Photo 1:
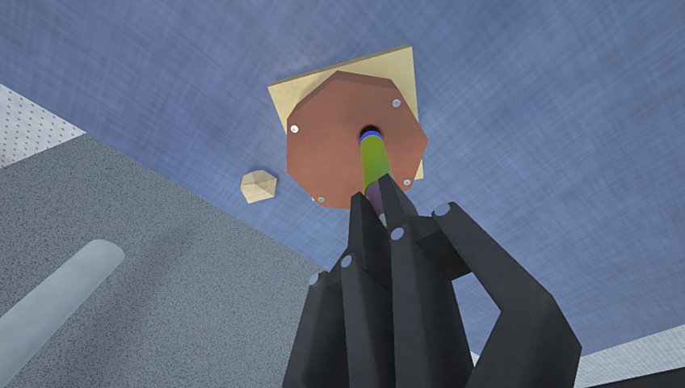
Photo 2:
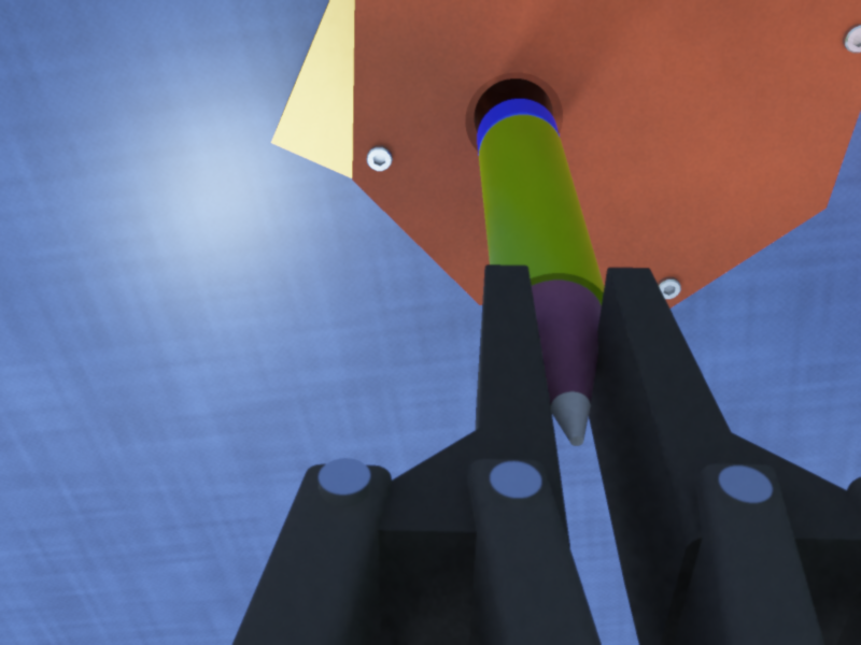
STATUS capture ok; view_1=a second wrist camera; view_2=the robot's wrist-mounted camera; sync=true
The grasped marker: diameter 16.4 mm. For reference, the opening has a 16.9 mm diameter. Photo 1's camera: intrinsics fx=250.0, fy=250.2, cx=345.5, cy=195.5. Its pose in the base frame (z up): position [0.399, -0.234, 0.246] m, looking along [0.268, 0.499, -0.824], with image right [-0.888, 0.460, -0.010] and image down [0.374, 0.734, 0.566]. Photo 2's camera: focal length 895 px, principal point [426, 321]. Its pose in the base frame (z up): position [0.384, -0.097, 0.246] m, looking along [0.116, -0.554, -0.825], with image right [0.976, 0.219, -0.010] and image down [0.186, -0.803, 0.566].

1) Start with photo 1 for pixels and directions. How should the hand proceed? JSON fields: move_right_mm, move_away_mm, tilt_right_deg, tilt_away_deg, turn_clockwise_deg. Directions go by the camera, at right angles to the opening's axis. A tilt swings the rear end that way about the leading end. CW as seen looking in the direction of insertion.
{"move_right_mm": 0.1, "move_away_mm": 0.0, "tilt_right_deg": 0, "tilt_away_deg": 0, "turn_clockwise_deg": 0}
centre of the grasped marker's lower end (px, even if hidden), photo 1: [371, 141]
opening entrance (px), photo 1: [370, 137]
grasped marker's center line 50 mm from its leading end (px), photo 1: [377, 175]
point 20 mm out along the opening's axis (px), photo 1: [372, 148]
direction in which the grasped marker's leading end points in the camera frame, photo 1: [0.01, -0.57, 0.82]
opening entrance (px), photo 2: [514, 120]
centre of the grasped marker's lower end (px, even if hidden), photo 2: [517, 135]
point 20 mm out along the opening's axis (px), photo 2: [521, 159]
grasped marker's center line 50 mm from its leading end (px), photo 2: [541, 259]
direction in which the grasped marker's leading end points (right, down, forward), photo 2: [0.01, -0.56, 0.83]
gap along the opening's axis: 8 mm
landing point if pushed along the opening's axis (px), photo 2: [514, 120]
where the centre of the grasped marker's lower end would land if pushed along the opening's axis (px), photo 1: [370, 137]
